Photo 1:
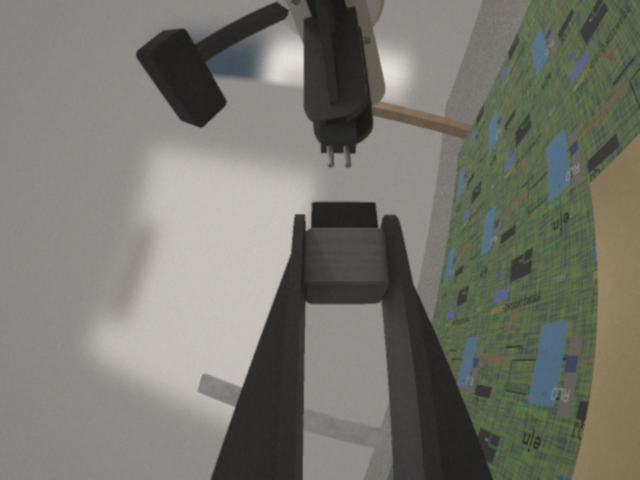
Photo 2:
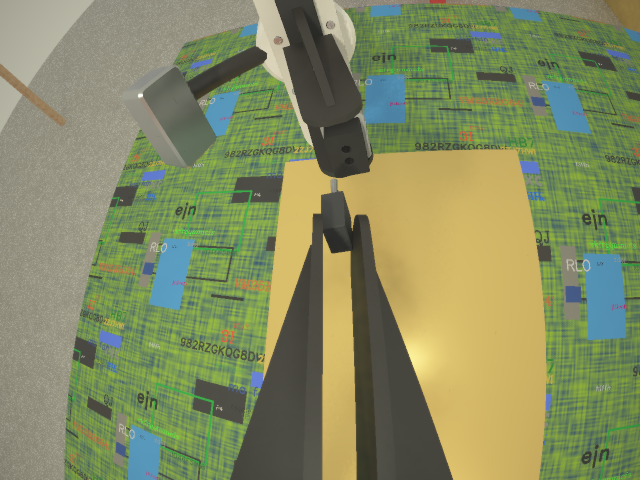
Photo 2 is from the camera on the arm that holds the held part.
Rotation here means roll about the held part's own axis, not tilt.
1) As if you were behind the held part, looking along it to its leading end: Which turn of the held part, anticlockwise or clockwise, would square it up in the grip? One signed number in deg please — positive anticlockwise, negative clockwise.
-17
